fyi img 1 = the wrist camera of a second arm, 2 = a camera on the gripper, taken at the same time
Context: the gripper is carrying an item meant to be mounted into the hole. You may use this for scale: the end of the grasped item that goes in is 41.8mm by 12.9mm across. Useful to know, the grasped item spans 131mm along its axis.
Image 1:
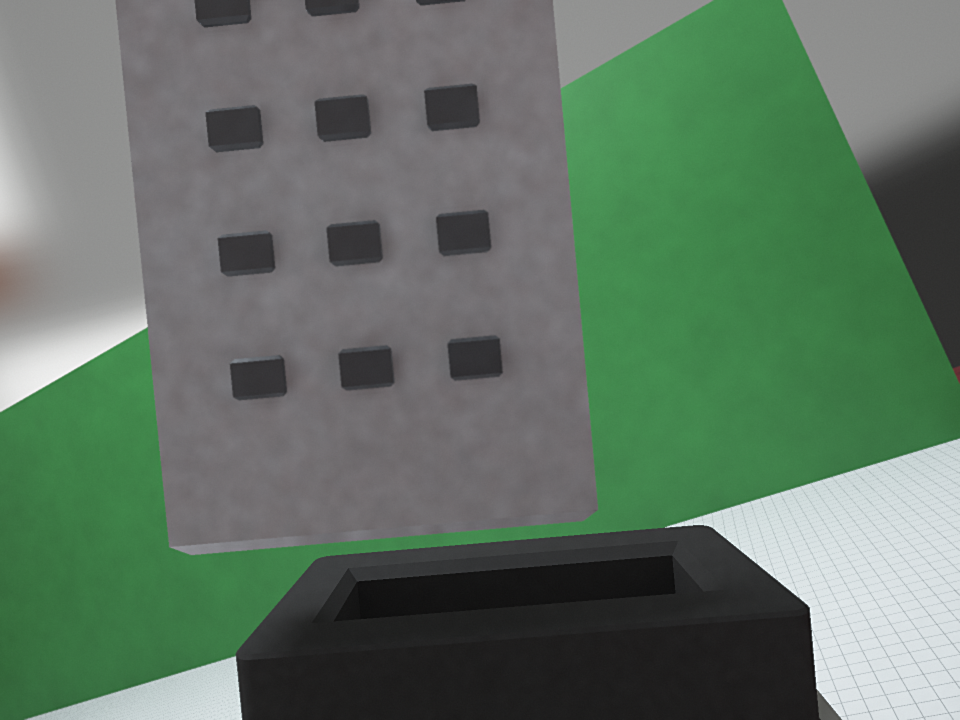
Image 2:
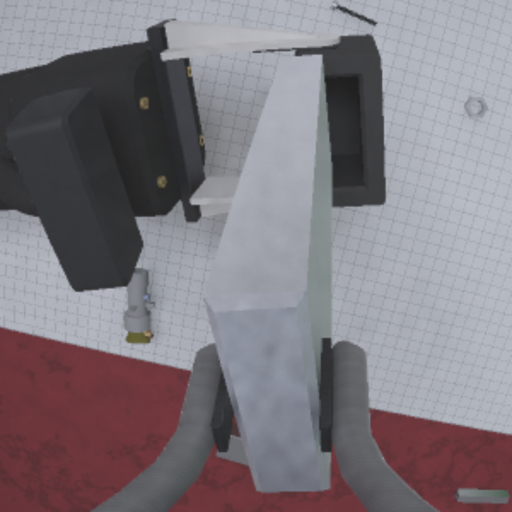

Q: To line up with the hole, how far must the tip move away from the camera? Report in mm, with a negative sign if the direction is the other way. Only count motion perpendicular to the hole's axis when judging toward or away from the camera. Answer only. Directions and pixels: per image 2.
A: +11.2
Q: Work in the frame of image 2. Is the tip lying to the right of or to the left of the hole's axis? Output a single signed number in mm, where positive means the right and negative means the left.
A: -11.8
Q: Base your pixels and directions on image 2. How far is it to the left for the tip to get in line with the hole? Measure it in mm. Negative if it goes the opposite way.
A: -11.8
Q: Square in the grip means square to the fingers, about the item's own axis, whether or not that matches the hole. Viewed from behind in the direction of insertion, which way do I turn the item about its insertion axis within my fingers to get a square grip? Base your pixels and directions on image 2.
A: Clockwise
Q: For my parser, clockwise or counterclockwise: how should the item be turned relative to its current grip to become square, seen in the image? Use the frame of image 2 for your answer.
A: clockwise
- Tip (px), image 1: (394, 523)
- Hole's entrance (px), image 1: (514, 577)
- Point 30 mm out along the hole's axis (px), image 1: (492, 338)
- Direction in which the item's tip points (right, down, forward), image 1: [0.09, 1.00, 0.01]
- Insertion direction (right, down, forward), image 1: [0.09, 1.00, 0.01]
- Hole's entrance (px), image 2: (341, 135)
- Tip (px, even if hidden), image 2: (308, 114)
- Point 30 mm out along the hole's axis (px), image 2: (343, 168)
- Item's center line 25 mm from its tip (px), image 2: (304, 141)
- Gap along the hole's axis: 10.9 mm
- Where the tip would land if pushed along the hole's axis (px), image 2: (309, 105)
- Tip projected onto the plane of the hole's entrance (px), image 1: (403, 623)
